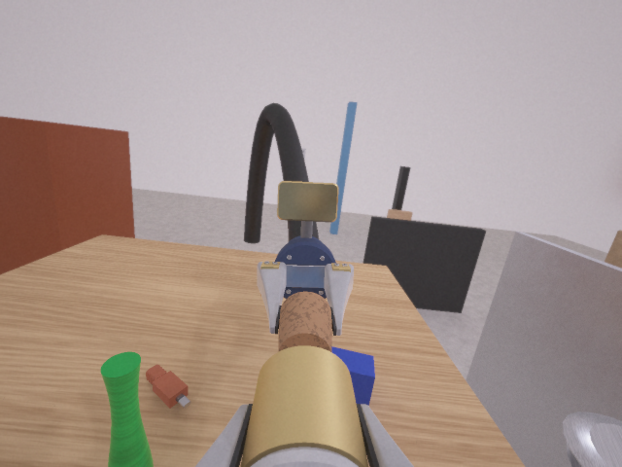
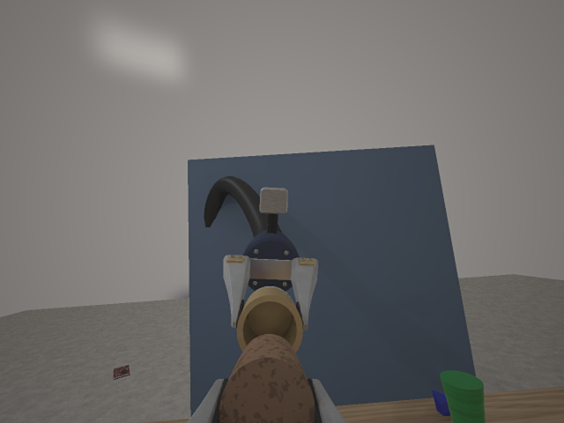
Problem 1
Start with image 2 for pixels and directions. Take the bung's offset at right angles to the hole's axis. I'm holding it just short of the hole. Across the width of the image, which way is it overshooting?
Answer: To the left.

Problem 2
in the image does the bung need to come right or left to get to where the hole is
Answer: right

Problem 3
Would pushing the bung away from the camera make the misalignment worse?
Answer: Yes

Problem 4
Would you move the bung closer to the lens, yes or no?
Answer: Yes
